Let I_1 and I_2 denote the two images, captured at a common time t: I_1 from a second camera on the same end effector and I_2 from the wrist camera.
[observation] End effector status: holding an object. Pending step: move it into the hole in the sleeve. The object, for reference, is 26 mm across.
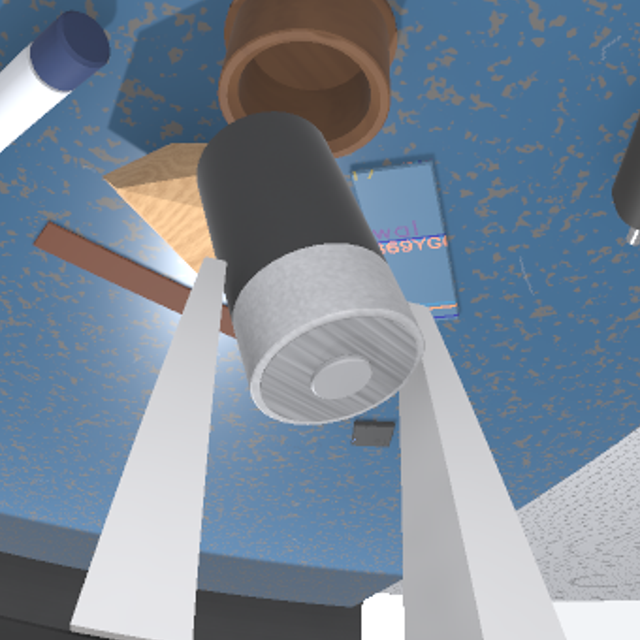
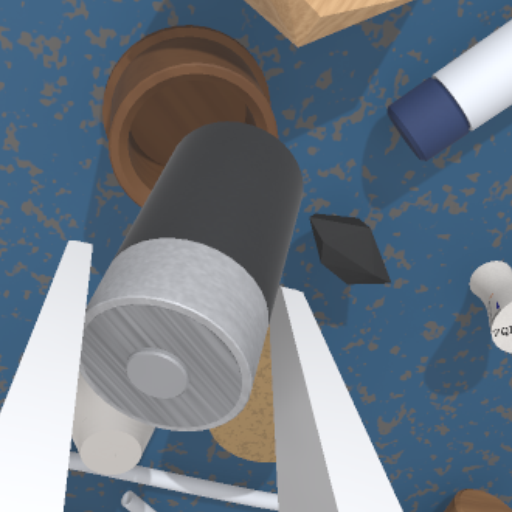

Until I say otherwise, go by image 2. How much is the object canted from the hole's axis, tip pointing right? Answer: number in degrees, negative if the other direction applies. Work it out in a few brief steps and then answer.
Tip at (234, 182)
50 mm back along its center line: (158, 370)
If it were straight, that would be at (282, 339)
The difference has a component of 128.5 px left
At about 7.42 px/mm, that's 128.5 / 7.42 = 17.3 mm
Its rear end leans asin(17.3 / 50) = 20° that way, so its tip points right
=> 20

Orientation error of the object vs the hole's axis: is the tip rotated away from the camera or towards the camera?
Towards

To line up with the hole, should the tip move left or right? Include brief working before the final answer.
Tip at (234, 182), hole at (193, 148)
Gap along the axis ≈ 19.7 mm
Pushed straight in, it lands at (223, 144)
Its miss has a component of 29.5 px right
Scale that way ≈ 4.71 px/mm
Offset = 29.5 / 4.71 = 6.3 mm
=> Left

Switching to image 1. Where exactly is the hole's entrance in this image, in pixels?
(303, 101)

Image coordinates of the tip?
(263, 168)

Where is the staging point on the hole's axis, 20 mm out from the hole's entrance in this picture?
(296, 168)

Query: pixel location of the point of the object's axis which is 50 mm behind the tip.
(340, 373)

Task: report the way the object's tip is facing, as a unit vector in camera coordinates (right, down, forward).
[-0.26, -0.68, 0.68]

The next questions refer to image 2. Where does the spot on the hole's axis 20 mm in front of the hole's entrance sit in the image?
(201, 187)

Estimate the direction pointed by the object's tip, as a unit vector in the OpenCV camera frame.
[0.27, -0.59, 0.76]

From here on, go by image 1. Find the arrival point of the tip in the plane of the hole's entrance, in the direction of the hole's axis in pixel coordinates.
(273, 102)
